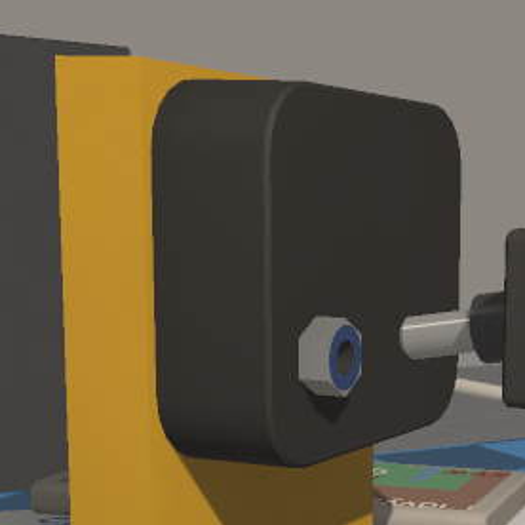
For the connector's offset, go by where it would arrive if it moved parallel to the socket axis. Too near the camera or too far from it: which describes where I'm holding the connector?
Too near the camera.
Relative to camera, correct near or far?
Far
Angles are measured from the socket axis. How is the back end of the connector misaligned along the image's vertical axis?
Tilted up
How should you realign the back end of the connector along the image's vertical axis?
Tilt it down
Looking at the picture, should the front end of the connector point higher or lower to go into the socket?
higher
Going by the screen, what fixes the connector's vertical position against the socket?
Bring it lower
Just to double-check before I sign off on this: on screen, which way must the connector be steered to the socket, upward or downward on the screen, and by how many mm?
Downward, 3.4 mm
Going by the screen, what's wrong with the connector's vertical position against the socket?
It's high
